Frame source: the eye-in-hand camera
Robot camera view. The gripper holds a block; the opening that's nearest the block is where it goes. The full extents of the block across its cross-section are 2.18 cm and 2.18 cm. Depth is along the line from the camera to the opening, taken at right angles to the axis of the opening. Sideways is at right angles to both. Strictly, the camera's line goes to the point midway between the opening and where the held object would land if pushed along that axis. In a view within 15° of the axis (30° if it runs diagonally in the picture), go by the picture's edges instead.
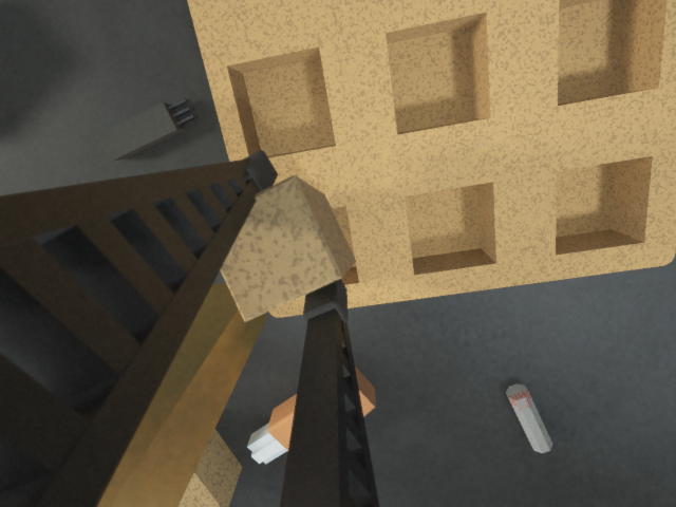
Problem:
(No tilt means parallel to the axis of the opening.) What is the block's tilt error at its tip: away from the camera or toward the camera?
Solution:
The tip is off by 13° away from the camera.
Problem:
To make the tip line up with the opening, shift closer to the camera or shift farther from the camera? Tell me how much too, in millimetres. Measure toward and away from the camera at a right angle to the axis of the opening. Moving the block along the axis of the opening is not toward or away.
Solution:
farther, 3.6 mm
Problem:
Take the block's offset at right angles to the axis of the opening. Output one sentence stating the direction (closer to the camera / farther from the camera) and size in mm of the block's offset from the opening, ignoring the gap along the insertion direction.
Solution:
The block is 3.6 mm closer to the camera.
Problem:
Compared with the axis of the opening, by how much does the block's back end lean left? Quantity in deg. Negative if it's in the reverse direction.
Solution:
9
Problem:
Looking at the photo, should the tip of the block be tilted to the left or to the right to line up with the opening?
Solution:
To the left.
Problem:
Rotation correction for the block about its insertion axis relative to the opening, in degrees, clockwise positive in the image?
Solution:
+17
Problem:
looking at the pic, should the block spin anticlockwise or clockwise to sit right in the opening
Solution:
clockwise
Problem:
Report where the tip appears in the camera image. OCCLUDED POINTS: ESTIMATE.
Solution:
(308, 243)
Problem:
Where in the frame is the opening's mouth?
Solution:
(312, 251)
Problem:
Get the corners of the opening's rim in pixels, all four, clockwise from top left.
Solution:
(264, 219), (346, 205), (359, 283), (282, 293)
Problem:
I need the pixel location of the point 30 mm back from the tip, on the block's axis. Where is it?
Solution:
(280, 248)
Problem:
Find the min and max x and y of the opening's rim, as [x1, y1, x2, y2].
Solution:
[264, 205, 359, 293]
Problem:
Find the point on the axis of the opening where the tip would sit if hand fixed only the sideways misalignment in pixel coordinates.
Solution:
(311, 256)
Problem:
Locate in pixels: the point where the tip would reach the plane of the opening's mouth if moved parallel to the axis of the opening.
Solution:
(310, 239)
